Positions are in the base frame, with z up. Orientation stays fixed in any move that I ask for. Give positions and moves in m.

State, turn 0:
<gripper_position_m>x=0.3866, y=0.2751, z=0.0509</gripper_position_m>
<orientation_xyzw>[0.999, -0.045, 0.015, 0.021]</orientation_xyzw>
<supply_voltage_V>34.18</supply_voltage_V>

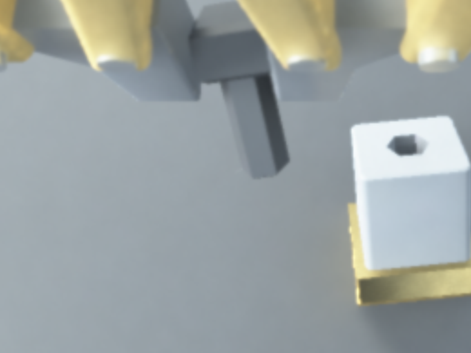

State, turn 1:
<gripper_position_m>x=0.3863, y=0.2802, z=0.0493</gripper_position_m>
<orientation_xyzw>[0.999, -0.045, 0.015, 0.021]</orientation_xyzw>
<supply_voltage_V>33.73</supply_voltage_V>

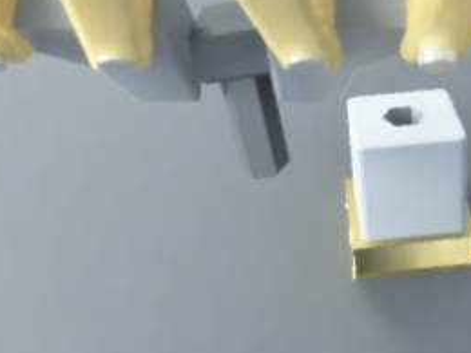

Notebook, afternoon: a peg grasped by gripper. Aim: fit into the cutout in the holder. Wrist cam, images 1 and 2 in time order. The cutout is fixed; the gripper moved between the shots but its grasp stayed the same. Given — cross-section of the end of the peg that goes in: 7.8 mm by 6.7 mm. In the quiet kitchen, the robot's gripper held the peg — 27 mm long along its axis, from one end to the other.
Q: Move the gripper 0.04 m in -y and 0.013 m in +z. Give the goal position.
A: x=0.3863, y=0.2402, z=0.0623
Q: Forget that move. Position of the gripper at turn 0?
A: x=0.3866, y=0.2751, z=0.0509
